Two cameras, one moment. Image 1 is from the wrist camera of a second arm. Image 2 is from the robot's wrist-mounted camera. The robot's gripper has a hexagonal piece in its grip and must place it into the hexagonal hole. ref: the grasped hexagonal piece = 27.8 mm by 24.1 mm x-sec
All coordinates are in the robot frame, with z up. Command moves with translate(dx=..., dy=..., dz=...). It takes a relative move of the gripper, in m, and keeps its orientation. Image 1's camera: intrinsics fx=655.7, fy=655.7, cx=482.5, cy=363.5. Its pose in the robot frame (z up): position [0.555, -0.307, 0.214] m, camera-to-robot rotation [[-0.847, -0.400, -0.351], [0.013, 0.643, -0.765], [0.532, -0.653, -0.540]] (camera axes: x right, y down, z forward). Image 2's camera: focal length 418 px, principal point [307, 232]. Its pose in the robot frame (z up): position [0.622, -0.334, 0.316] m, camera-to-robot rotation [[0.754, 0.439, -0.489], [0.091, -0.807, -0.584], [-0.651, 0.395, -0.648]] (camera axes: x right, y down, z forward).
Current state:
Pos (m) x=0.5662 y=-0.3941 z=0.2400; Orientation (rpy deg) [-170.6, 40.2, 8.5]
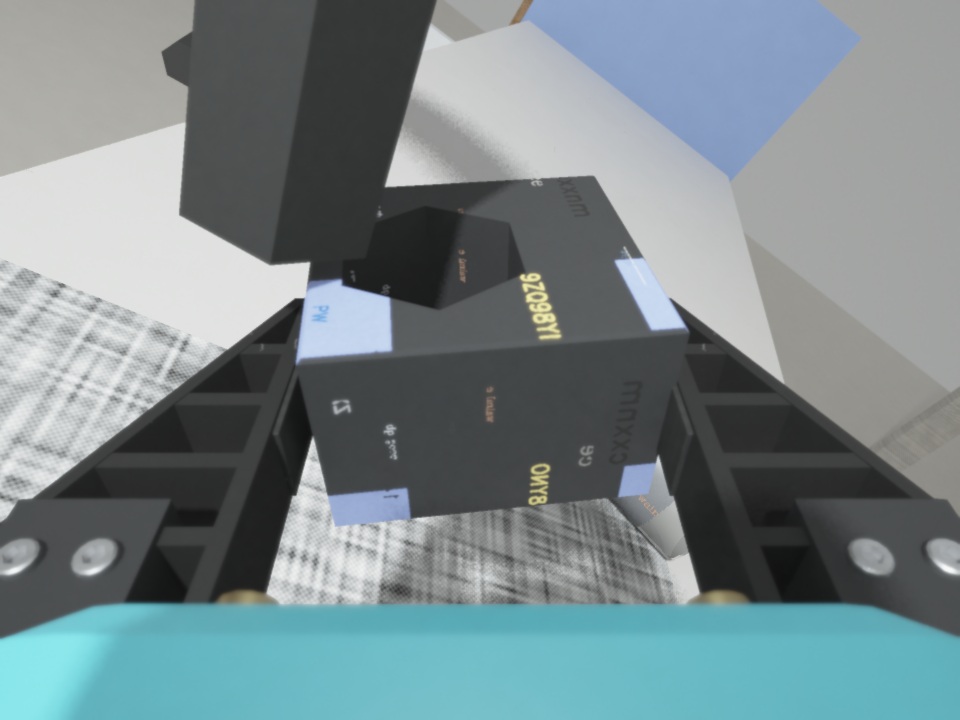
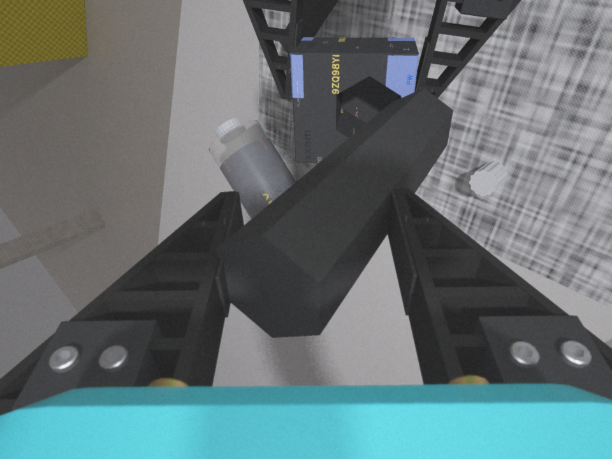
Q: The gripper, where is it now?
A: x=0.5662 y=-0.3941 z=0.2400
